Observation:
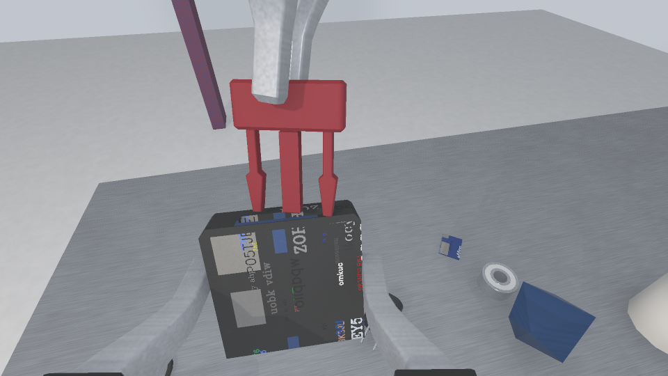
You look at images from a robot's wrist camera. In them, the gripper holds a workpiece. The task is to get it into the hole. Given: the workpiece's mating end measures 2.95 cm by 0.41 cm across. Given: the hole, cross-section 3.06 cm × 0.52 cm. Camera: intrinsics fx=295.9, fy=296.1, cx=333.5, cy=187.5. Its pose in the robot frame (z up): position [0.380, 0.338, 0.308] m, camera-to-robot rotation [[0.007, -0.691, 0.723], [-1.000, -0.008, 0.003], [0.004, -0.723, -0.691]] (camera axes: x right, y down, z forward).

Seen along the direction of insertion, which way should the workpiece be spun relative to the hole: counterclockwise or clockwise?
It should be spun counterclockwise.
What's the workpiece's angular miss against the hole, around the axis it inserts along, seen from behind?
15 degrees clockwise
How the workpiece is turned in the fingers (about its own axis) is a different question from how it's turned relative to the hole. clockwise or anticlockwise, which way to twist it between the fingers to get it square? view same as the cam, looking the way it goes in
clockwise
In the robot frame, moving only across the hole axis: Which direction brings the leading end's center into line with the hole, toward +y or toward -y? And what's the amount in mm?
2 mm +y
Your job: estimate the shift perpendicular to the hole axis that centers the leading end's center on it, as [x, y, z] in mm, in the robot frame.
[-0.2, 2.3, -0.1]
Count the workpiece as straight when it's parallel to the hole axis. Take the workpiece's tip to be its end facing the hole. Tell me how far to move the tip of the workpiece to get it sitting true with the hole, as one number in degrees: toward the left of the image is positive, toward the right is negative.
-4°
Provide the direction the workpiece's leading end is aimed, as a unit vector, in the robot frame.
[-0.41, 0.00, -0.91]
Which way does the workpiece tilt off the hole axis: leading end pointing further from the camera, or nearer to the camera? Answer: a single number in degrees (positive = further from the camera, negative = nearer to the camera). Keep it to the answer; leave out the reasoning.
+1
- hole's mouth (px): (286, 214)
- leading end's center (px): (293, 211)
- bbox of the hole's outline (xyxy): [237, 206, 332, 223]
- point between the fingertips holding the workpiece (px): (281, 101)
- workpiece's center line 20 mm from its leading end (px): (290, 151)
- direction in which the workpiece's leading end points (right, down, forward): [-0.01, 0.94, 0.33]
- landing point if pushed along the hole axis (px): (293, 214)
